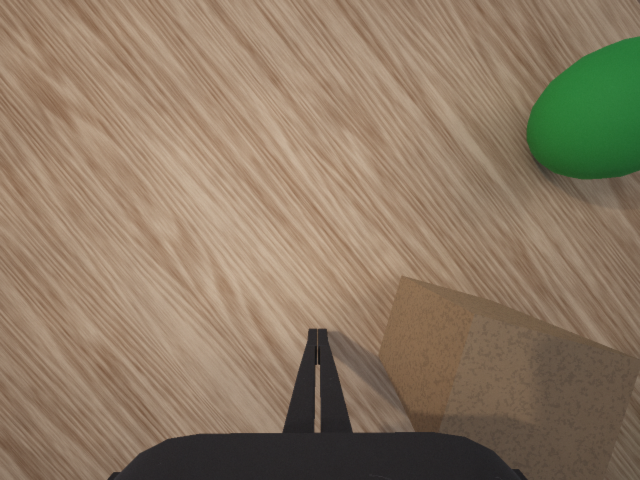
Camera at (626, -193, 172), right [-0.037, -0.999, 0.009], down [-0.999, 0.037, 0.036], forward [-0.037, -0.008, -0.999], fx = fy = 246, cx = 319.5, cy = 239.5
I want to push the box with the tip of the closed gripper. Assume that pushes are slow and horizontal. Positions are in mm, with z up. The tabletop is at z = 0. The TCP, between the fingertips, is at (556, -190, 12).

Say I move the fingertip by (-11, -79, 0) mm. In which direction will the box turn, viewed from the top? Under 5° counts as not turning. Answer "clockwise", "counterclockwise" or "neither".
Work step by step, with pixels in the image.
The push goes from (317, 336) to (436, 348).
In the image, it goes mostly right.
The center of mass is at (470, 357). Projected to the push's height, it's at (443, 334).
The push's line passes below the center of mass.
Pushing right, below the center of mass, turns it counterclockwise.
Answer: counterclockwise
